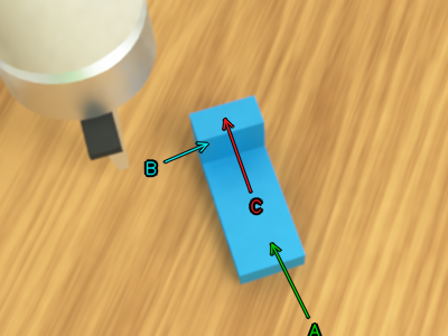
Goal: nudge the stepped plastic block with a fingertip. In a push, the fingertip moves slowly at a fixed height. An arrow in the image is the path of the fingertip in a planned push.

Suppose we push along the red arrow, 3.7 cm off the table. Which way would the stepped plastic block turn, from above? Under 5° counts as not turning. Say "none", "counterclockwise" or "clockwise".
none
